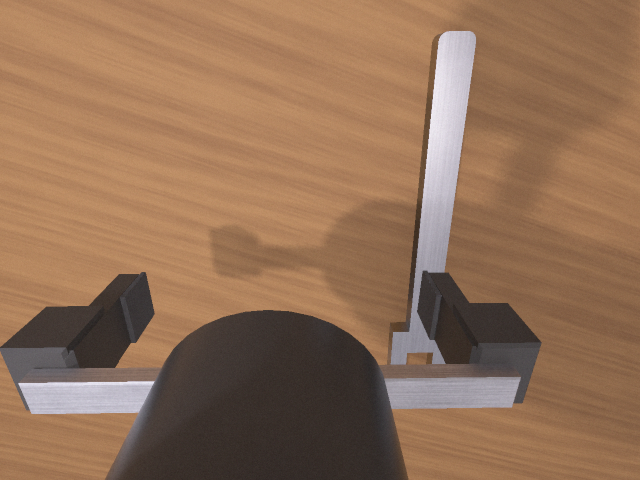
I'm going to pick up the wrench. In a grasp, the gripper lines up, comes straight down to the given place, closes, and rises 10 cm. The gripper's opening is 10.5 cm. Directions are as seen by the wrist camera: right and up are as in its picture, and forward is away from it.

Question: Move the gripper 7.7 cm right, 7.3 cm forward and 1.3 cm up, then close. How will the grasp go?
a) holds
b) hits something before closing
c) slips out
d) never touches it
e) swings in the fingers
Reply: a
